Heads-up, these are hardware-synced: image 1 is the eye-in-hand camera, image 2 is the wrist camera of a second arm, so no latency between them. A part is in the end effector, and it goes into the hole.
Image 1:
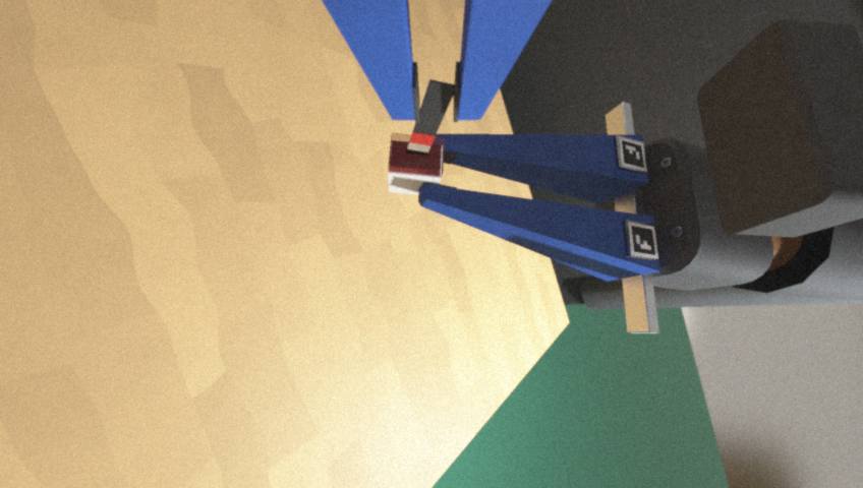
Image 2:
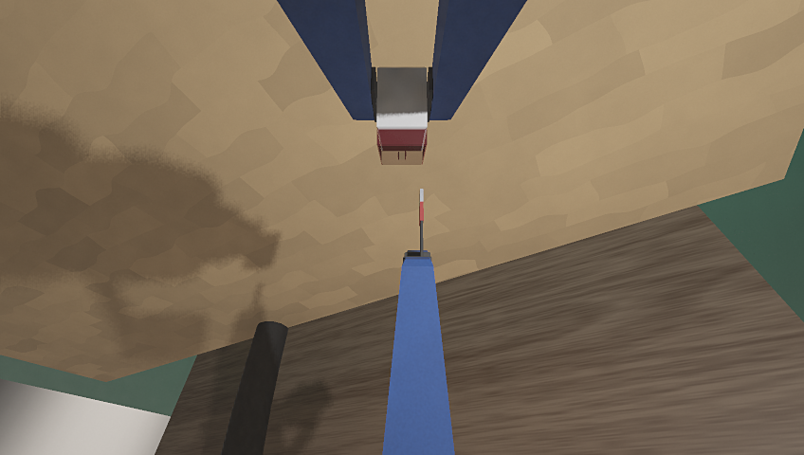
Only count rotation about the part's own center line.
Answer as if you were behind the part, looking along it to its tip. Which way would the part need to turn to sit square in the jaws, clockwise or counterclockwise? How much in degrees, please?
Counterclockwise, 2.0 degrees

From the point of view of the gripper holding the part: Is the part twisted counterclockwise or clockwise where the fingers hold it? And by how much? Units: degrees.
Clockwise, 2.0 degrees

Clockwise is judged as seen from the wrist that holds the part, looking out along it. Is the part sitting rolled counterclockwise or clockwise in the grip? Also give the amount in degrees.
Clockwise, 2.0 degrees
